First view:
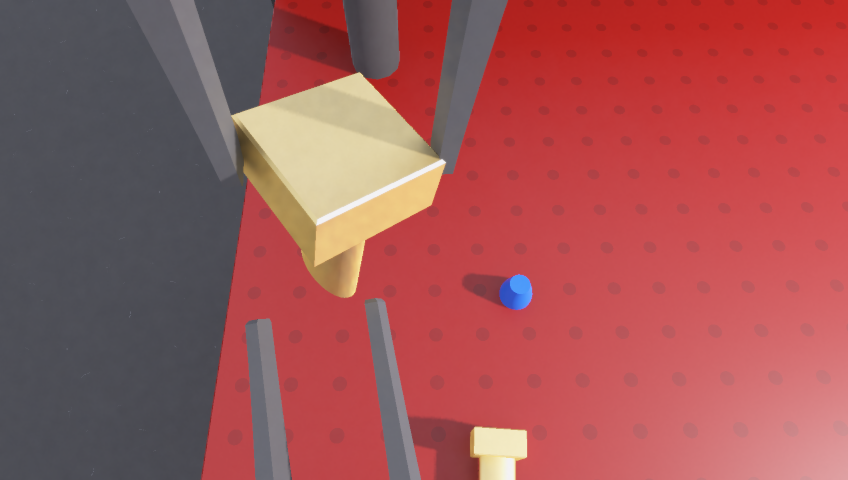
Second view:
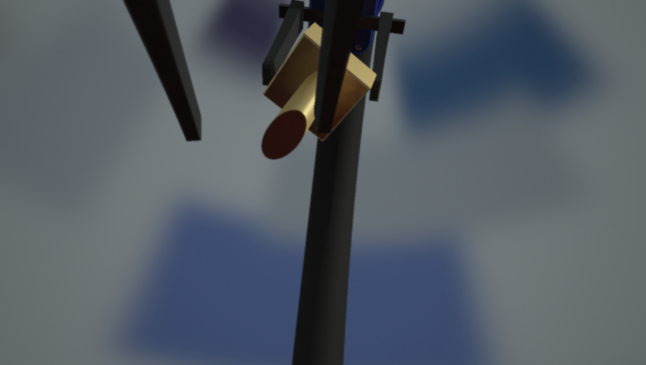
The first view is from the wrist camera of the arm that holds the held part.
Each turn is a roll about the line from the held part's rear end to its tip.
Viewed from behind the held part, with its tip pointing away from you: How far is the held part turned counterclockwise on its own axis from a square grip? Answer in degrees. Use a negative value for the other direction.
31
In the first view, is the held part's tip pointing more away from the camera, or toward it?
Away
